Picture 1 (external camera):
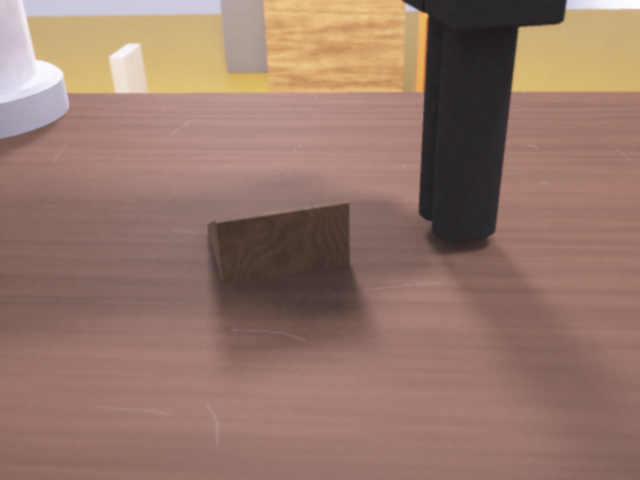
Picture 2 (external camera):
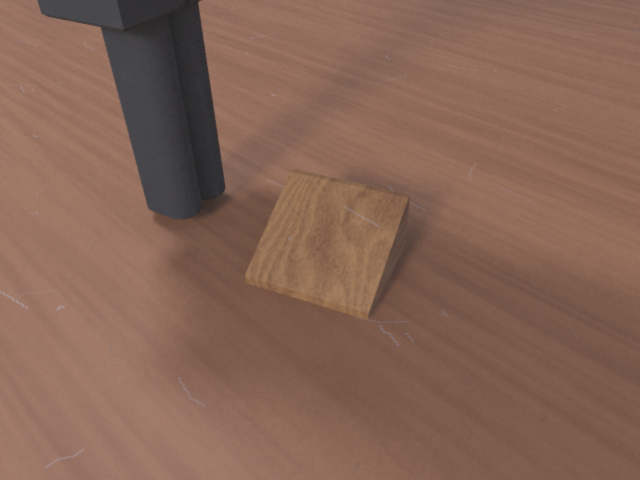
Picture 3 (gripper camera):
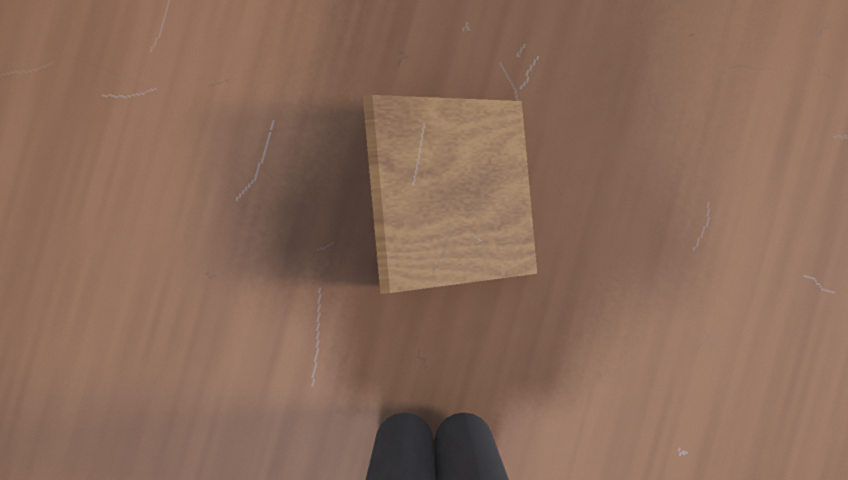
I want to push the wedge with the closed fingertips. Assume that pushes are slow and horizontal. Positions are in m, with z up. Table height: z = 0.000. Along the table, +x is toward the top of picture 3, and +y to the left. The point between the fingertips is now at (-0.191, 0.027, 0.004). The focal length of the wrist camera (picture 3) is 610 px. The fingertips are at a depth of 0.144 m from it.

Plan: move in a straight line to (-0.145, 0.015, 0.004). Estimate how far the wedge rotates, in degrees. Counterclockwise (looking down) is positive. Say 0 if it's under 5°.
10

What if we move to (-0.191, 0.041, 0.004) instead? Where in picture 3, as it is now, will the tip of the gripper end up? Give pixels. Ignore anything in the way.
(375, 457)
